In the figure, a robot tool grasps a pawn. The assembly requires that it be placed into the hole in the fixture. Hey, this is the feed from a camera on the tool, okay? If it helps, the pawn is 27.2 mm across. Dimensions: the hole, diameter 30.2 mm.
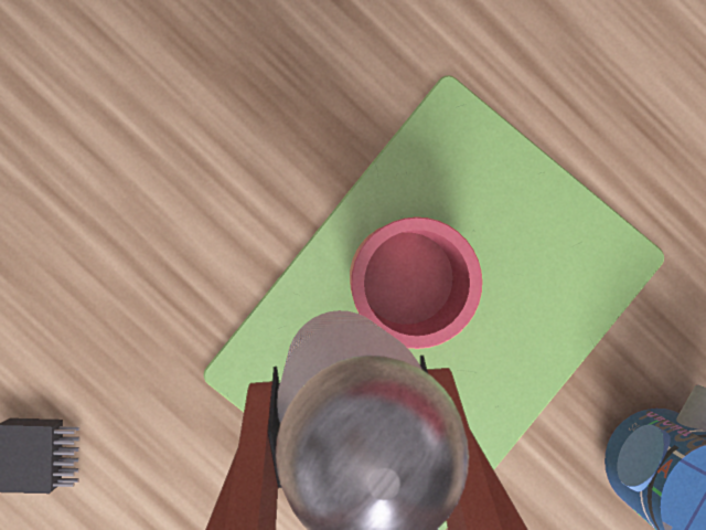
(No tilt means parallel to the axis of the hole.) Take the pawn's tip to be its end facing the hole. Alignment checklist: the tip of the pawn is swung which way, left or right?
left

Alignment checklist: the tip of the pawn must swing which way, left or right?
right

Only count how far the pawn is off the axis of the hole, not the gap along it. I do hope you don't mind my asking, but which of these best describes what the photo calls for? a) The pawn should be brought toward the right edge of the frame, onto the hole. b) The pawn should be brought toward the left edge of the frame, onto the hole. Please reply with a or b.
a

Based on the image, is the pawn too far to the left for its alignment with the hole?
Yes

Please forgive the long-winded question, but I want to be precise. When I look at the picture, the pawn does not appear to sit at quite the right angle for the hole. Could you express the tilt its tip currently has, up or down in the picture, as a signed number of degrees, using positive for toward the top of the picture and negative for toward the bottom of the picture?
-3°

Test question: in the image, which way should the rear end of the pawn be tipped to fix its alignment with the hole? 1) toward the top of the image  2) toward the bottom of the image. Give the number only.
2

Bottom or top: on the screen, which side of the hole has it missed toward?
bottom
